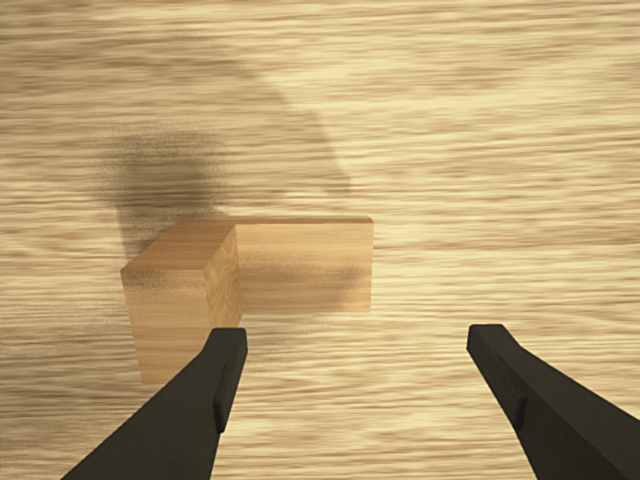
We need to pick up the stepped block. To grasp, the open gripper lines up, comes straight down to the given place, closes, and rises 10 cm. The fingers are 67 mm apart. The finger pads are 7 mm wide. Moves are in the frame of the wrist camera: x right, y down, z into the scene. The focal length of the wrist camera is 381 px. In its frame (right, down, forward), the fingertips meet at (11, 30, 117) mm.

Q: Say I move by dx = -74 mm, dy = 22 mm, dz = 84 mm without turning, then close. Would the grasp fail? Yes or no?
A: No

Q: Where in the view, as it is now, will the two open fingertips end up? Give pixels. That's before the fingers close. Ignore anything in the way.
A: (137, 339) and (264, 337)

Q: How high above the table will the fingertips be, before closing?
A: 37 mm

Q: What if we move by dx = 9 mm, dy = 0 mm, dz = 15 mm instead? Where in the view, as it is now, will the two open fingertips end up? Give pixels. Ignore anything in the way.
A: (280, 329) and (475, 326)

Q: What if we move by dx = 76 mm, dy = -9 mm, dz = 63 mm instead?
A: (433, 287) and (576, 285)

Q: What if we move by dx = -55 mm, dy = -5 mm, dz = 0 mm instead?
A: (69, 324) and (288, 321)
